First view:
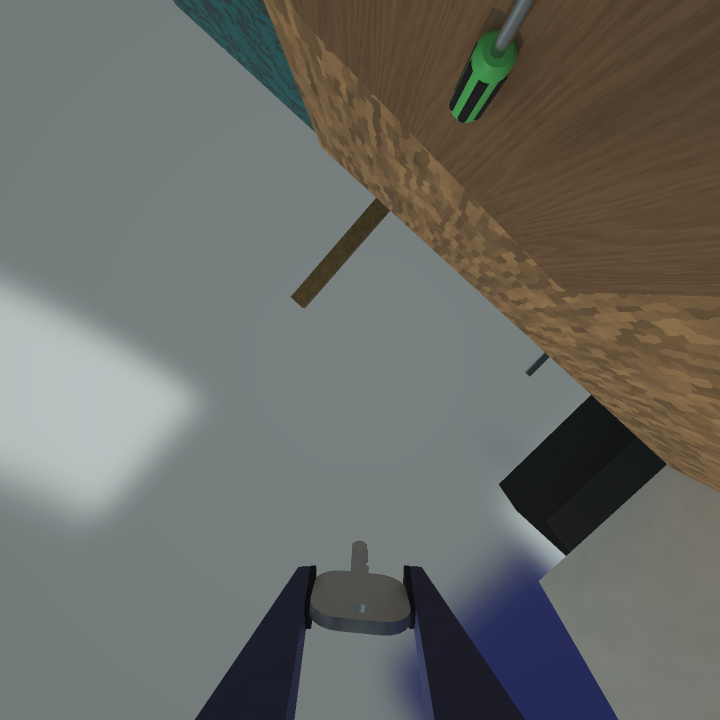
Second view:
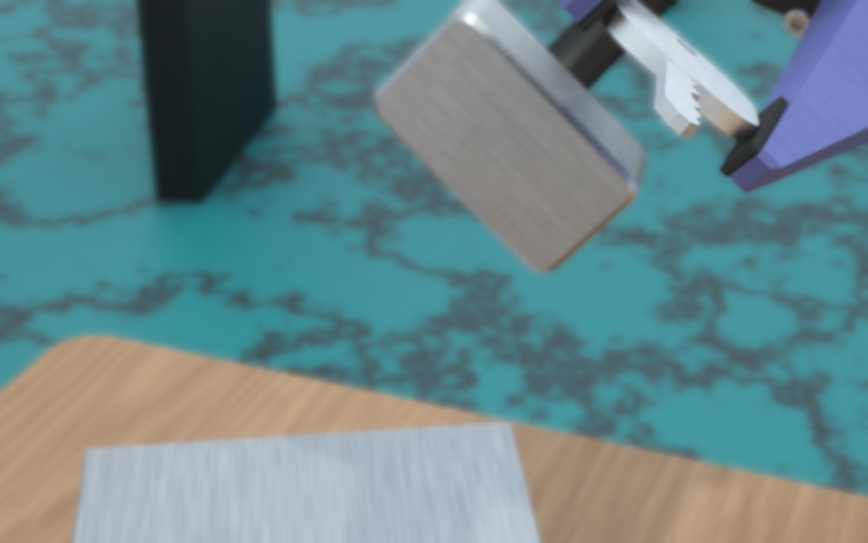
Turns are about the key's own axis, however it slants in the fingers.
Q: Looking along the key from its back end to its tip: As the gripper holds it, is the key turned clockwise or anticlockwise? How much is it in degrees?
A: Clockwise, 5°

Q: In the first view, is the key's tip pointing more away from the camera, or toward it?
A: Away

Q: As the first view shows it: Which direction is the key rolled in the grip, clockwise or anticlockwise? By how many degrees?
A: Clockwise, 5°
